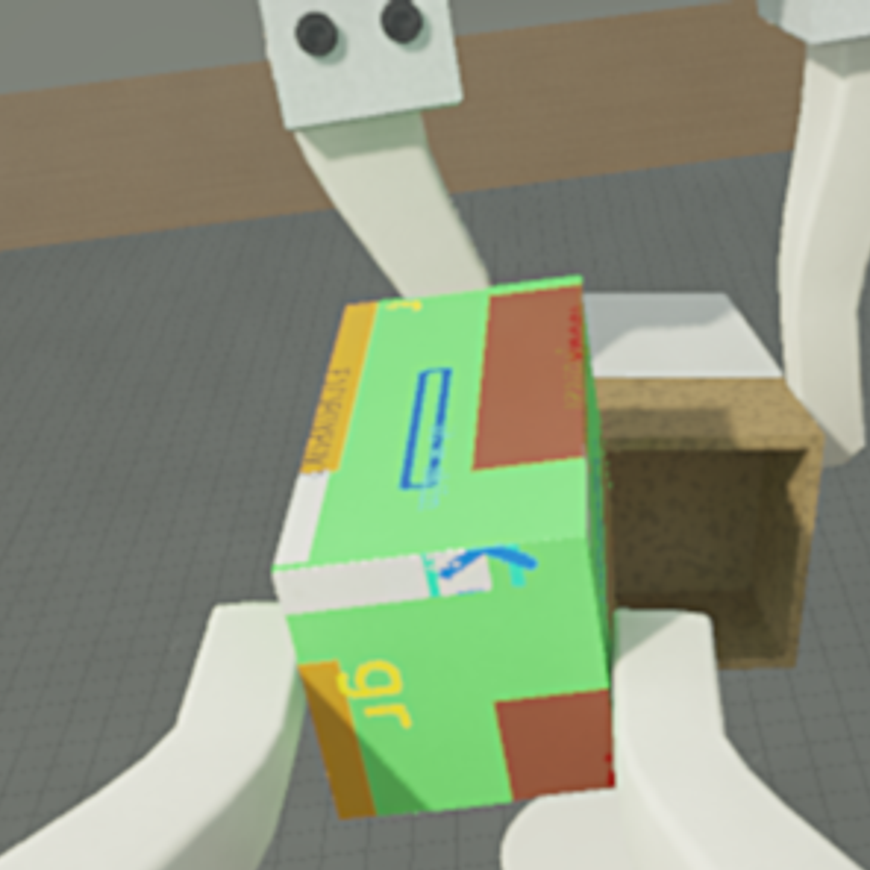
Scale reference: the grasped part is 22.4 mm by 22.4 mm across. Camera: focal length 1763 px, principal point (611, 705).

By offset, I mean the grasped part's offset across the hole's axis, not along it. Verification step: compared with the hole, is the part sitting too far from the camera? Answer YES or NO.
NO

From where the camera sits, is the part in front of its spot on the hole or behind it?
in front

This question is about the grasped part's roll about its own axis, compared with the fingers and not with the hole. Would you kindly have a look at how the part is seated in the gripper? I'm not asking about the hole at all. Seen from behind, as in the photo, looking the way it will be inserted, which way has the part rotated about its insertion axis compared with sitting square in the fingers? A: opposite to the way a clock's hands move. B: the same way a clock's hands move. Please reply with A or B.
A

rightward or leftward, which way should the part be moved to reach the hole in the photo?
rightward

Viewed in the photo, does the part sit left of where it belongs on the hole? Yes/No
Yes

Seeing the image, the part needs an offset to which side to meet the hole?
The right

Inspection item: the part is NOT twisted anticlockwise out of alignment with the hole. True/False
False

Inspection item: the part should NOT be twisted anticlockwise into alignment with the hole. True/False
True

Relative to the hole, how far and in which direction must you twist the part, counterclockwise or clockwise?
Twist it 10.6° clockwise.

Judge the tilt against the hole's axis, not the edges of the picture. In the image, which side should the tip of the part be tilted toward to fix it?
Left

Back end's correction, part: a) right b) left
a

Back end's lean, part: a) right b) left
b
